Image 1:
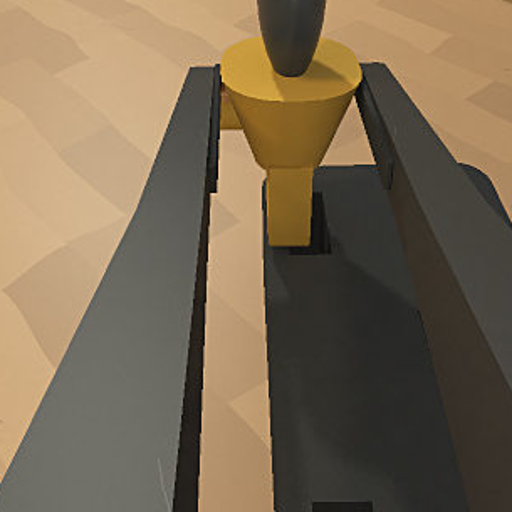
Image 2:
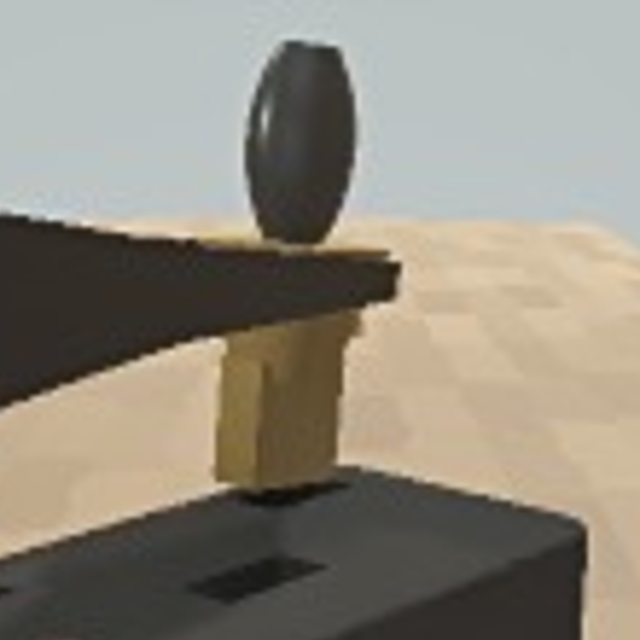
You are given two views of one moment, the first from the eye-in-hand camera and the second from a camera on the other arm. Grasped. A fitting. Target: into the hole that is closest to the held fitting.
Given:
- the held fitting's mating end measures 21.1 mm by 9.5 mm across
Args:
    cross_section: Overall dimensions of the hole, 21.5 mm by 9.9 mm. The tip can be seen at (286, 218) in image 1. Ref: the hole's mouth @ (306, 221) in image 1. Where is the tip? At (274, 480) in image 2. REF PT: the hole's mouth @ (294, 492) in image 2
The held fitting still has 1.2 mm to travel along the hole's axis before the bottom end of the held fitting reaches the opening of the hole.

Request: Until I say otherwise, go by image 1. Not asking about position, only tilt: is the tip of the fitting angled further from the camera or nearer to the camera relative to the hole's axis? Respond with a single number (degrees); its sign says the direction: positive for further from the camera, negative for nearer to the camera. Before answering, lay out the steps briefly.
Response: If it were straight, the fitting would be seen about 46° from end-on
It's seen about 52° from end-on
Its top leans 52 - 46 = 6° further from the camera, so its tip points nearer to the camera
Final answer: -6
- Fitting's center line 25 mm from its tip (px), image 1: (288, 131)
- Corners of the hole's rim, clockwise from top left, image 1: (283, 192), (322, 191), (332, 254), (289, 255)
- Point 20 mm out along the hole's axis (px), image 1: (308, 158)
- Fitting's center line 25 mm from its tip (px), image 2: (285, 339)
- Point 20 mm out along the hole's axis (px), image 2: (295, 379)
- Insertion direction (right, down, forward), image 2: [0.00, 0.92, 0.40]
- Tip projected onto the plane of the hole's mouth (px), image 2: (274, 487)
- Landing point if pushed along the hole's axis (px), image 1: (286, 221)
